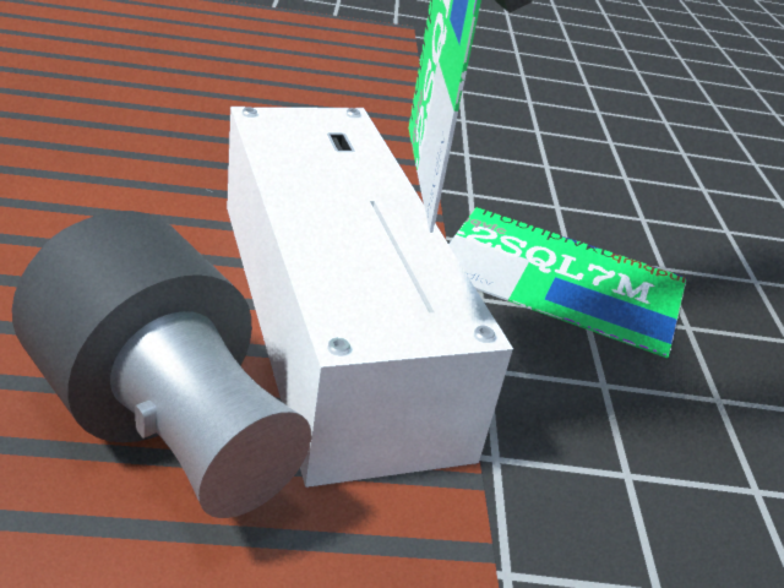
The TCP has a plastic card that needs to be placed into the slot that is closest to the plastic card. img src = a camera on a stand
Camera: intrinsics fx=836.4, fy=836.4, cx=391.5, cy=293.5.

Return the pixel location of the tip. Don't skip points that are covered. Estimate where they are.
(419, 175)
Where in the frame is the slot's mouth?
(399, 252)
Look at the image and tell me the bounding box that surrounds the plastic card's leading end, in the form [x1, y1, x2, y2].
[408, 130, 432, 230]
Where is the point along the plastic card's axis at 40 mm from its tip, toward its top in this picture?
(448, 18)
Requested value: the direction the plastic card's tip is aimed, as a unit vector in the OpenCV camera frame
[-0.15, 0.80, 0.58]
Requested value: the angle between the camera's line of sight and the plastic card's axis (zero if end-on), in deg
63 deg
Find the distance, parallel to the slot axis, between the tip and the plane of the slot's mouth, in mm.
27 mm
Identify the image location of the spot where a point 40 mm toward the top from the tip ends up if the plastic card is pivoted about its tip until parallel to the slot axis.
(448, 18)
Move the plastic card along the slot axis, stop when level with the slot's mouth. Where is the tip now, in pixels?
(403, 262)
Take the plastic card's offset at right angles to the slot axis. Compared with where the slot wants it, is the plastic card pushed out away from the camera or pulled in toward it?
Pulled in
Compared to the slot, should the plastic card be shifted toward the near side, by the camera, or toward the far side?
Toward the far side, 5 mm.
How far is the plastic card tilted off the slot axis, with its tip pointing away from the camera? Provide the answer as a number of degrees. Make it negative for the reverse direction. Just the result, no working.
0
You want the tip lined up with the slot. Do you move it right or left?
Left
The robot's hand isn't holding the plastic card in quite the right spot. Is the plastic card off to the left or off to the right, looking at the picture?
It's off to the right.
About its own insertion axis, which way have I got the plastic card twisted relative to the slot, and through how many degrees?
Clockwise, through 13 degrees.
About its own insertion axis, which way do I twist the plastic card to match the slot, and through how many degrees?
Counterclockwise, through 13 degrees.
